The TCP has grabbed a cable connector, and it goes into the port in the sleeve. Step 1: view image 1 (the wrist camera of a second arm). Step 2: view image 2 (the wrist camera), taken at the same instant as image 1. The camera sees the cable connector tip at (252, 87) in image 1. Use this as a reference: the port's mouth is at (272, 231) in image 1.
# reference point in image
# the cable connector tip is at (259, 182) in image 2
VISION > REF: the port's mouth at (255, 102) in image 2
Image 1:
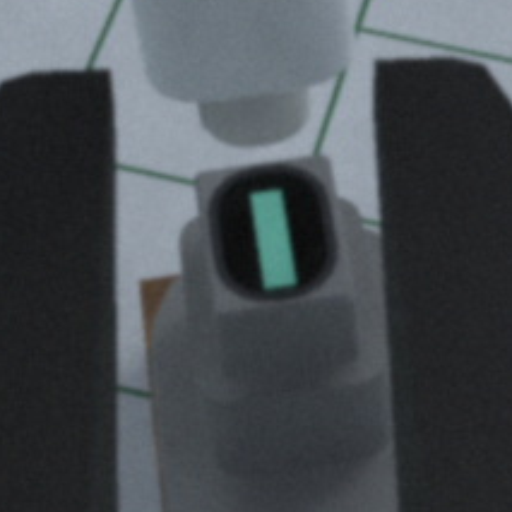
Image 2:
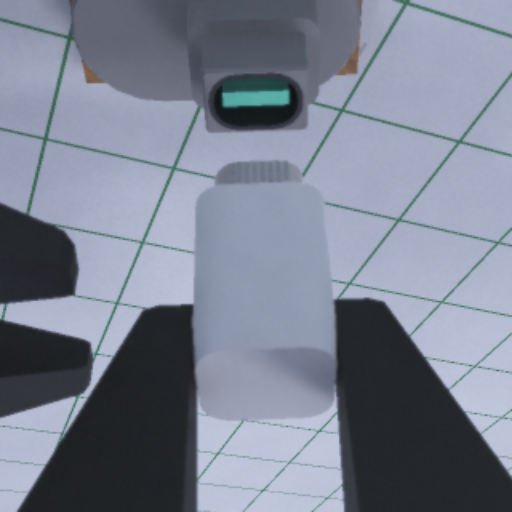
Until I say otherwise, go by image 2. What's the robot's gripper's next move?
It's lined up and straight, so push it straight in.
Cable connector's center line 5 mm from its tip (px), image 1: (245, 34)
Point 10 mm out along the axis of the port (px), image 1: (260, 140)
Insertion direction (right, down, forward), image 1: [0.08, 0.61, 0.79]
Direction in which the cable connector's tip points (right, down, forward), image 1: [0.08, 0.61, 0.79]
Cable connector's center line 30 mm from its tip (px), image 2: (266, 381)
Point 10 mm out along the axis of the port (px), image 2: (257, 153)
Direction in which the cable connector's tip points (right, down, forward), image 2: [-0.03, -0.81, 0.58]
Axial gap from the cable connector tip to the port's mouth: 15.4 mm
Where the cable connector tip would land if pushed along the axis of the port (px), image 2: (256, 102)
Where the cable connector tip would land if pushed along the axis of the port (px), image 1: (271, 231)
